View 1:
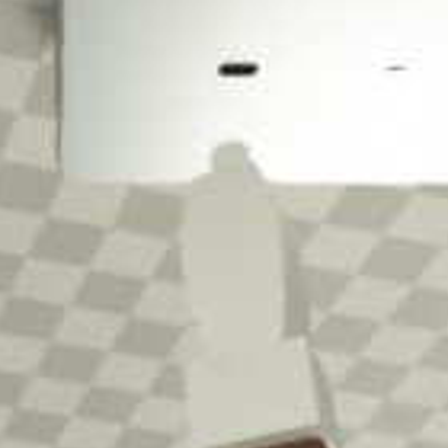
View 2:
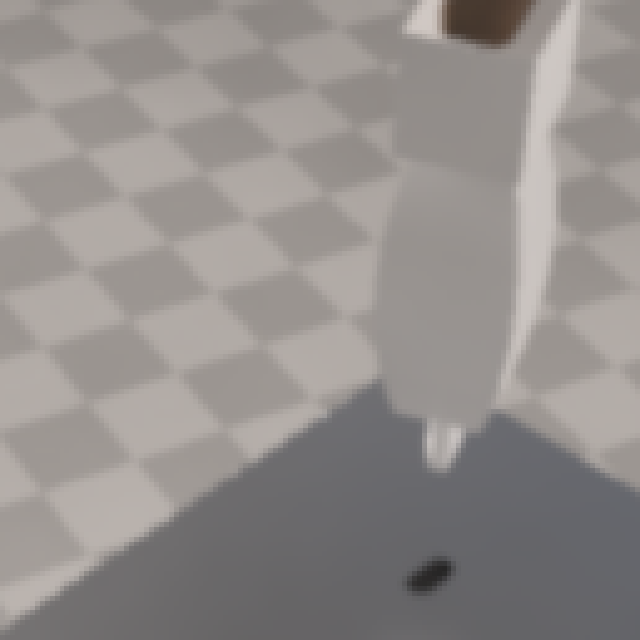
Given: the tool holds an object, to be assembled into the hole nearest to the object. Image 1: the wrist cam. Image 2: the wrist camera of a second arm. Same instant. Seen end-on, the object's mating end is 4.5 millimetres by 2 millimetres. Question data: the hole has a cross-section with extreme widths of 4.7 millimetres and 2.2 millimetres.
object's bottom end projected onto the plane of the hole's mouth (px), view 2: [432, 555]

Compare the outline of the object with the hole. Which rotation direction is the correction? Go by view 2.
Clockwise

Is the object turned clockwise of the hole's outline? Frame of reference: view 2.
No.
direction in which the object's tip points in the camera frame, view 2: [-0.02, 0.75, 0.67]
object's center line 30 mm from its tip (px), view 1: [258, 381]
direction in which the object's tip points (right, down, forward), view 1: [-0.01, -0.72, 0.69]
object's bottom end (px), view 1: [228, 145]
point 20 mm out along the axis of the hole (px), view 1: [257, 207]
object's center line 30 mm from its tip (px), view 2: [481, 115]
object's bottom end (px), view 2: [443, 457]
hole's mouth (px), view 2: [430, 576]

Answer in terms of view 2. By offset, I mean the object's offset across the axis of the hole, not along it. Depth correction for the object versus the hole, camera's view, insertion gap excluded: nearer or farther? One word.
nearer
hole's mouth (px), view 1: [238, 69]
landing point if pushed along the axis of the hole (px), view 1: [220, 78]

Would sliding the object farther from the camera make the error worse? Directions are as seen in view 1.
Yes

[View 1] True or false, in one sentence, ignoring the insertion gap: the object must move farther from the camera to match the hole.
False, it must not move farther from the camera.
